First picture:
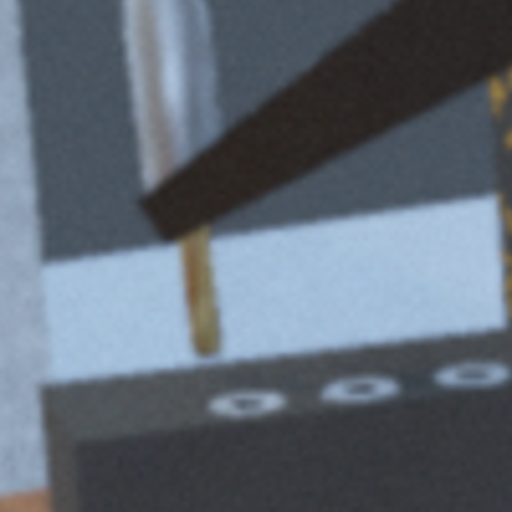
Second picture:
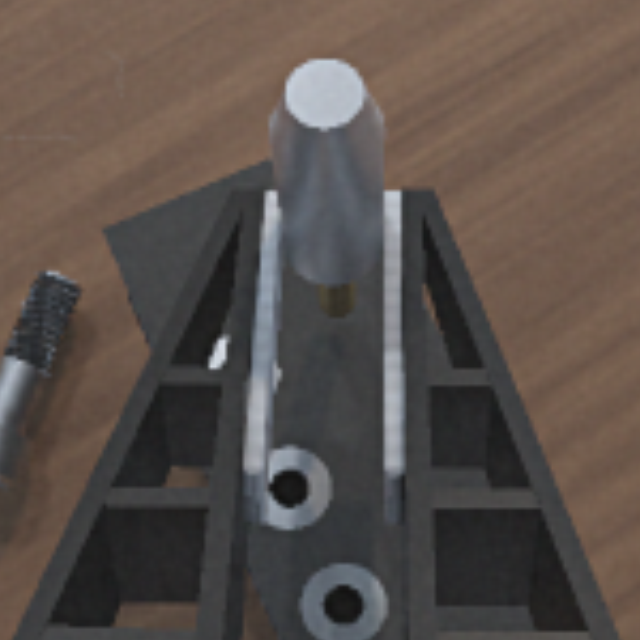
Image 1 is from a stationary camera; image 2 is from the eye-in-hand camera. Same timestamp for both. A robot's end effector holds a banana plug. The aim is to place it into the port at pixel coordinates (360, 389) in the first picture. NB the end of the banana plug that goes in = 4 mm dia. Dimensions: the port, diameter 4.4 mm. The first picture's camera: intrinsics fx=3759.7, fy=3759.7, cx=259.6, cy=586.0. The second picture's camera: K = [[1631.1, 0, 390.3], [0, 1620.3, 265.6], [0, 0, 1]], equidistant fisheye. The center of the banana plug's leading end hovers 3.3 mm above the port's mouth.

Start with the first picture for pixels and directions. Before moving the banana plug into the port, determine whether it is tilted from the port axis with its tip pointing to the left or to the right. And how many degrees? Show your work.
Tip at (208, 355)
30 mm back along its center line: (177, 112)
If it were straight, that would be at (188, 112)
The difference has a component of 10.7 px to the left
At about 8.35 px/mm, that's 10.7 / 8.35 = 1.3 mm
Its back end leans asin(1.3 / 30) = 2° that way, so its tip points to the right
Answer: 2 degrees right
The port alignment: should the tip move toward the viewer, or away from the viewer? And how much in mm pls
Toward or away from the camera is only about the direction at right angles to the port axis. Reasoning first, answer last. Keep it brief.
Tip at (208, 355), port at (360, 389)
Gap along the axis ≈ 3.3 mm
Pushed straight in, it lands at (210, 381)
Its miss has a component of 20.0 px away from the viewer
Scale that way ≈ 2.05 px/mm
Offset = 20.0 / 2.05 = 9.8 mm
Answer: 9.8 mm toward
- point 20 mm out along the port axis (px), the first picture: (349, 226)
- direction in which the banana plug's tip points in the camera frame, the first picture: [0.12, 0.95, 0.29]
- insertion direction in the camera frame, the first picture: [0.08, 0.95, 0.30]
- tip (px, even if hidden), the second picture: (337, 302)
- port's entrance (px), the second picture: (289, 488)
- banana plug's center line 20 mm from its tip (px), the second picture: (332, 231)
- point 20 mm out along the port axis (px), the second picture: (279, 447)
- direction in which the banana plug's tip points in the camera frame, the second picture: [-0.01, 0.37, 0.93]
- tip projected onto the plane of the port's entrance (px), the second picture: (338, 312)
